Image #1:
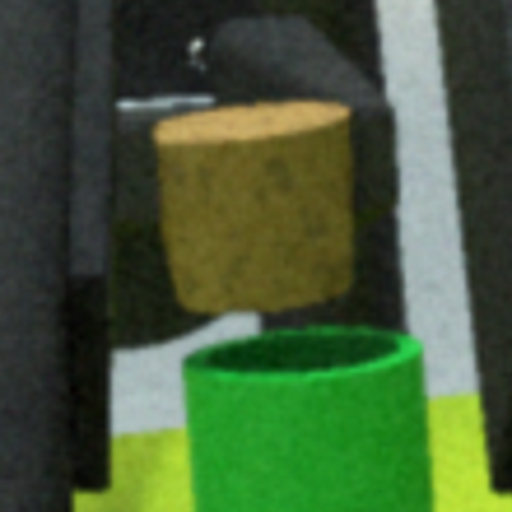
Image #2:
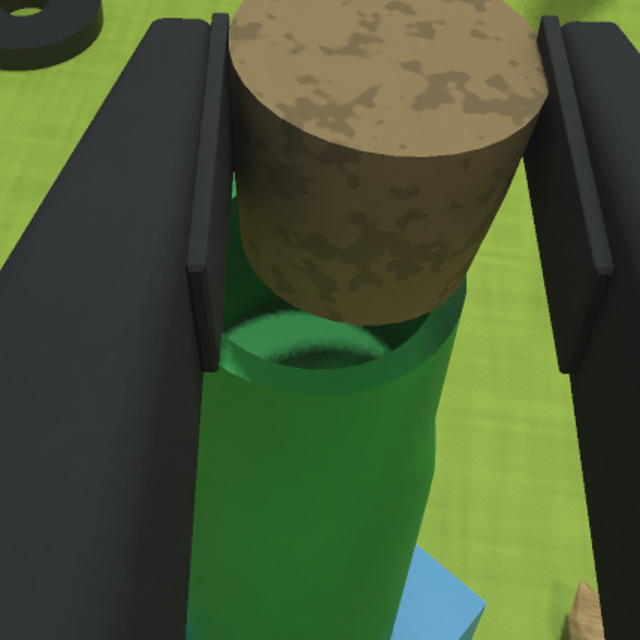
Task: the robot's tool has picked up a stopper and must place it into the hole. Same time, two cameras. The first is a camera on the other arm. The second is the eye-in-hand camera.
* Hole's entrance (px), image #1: (301, 352)
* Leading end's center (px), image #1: (264, 291)
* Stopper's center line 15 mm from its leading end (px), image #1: (254, 195)
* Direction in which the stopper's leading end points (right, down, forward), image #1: [0.12, 0.98, 0.13]
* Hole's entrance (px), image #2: (316, 264)
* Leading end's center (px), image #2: (356, 233)
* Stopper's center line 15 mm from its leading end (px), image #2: (374, 135)
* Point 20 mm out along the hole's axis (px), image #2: (325, 149)
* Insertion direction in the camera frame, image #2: [-0.05, 0.69, 0.72]
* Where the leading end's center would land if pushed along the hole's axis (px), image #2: (350, 285)
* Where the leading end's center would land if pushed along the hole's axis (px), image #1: (269, 353)
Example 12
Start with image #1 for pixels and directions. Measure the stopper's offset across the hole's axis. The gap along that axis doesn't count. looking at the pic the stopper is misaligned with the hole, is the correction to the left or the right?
to the right
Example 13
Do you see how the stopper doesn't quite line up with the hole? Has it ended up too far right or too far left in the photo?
It's ended up too far left.
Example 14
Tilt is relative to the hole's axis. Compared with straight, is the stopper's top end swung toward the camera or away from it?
The top end is swung toward the camera.
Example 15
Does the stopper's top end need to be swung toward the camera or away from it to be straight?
The top end needs to be swung away from the camera.
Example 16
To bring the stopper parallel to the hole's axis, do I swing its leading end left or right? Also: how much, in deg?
Left, 2°
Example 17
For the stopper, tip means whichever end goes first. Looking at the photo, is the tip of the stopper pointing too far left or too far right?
It's pointing too far right.
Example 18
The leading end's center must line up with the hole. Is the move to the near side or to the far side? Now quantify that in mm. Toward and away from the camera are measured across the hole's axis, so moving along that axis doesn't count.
Near side, 1.7 mm
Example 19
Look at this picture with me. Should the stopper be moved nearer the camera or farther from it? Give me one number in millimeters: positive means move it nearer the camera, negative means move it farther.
+1.7 mm
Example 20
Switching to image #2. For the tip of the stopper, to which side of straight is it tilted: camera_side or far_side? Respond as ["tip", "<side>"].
["tip", "camera_side"]
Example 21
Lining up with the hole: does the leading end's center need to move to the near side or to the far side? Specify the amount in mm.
Far side, 2.7 mm
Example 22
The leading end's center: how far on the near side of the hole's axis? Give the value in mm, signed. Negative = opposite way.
2.7
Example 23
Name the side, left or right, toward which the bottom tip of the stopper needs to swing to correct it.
right
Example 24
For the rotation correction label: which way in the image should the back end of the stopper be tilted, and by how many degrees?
Left, 3°
